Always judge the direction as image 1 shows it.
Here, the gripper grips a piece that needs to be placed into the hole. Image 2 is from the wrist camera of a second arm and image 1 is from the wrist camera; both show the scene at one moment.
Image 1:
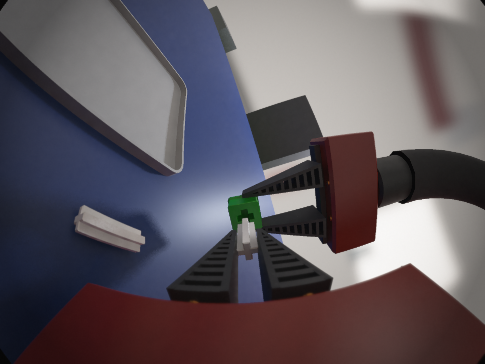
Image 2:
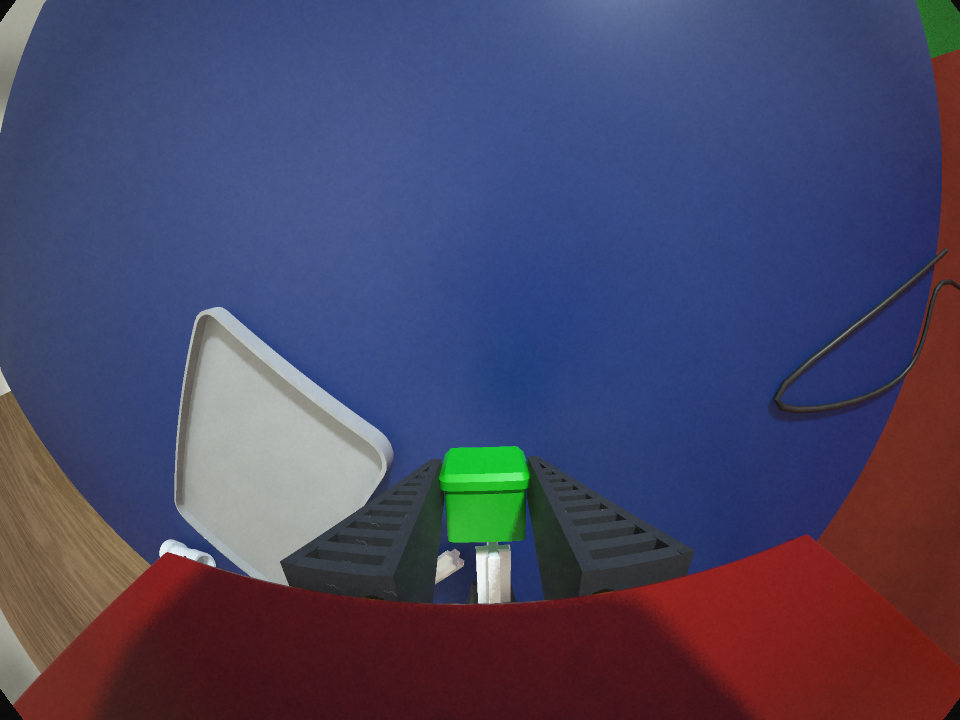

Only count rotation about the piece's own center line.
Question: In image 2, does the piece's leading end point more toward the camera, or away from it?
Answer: toward

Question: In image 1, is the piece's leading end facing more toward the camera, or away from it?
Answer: away
